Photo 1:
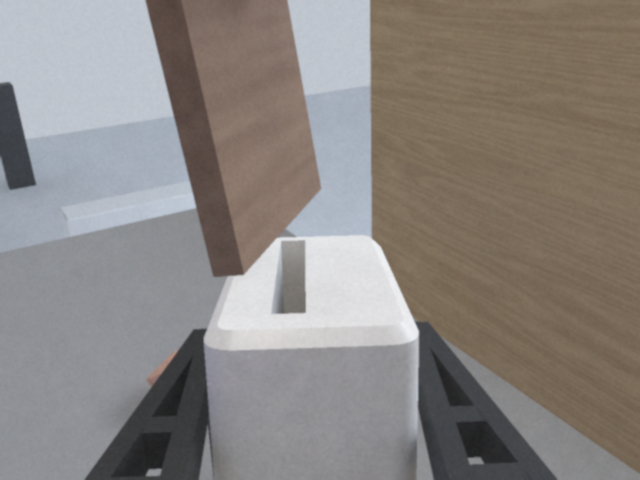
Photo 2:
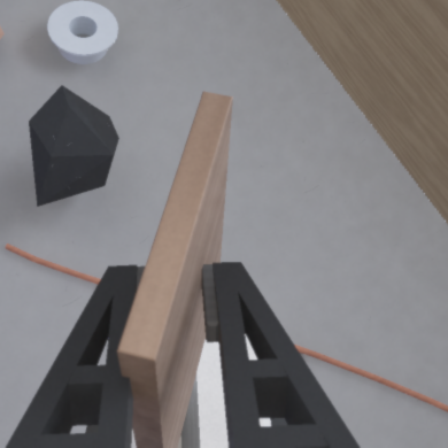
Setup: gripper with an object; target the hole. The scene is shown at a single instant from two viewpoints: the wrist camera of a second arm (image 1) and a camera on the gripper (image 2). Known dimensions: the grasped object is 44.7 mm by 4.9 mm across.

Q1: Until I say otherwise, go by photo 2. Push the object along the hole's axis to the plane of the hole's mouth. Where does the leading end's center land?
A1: (177, 396)
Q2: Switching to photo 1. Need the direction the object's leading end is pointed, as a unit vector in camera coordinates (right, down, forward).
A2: [0.17, 0.93, 0.31]
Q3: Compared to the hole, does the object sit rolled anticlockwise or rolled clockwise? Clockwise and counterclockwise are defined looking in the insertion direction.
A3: clockwise
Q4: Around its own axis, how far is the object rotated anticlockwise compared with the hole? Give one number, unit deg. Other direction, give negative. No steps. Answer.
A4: -16
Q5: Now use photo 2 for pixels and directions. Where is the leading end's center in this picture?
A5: (183, 377)
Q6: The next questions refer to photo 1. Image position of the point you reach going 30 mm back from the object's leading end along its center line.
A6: (240, 49)
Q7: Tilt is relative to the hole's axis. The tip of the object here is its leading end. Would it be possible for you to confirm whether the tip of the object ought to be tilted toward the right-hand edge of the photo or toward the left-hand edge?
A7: It ought to be tilted toward the left-hand edge.
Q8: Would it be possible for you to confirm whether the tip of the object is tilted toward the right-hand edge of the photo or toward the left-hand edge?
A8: It is tilted toward the right-hand edge.
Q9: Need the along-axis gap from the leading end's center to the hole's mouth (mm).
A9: 10 mm
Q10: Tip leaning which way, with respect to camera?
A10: Away from the camera.
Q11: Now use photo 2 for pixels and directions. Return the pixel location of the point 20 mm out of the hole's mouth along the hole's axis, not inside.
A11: (199, 331)
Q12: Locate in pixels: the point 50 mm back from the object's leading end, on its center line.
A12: (182, 263)
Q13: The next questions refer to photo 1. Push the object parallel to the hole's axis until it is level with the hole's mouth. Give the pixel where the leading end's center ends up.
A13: (279, 279)
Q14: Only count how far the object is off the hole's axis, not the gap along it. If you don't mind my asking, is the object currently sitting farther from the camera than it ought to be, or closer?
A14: closer
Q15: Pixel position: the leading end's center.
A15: (277, 225)
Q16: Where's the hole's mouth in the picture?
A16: (291, 270)
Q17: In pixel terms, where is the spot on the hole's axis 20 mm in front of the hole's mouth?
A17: (287, 163)
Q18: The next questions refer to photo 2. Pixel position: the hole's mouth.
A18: (185, 373)
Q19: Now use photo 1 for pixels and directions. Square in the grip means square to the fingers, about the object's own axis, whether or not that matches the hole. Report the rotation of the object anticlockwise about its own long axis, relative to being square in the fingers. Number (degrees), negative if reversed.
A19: -16
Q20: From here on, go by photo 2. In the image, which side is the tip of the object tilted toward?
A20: Right
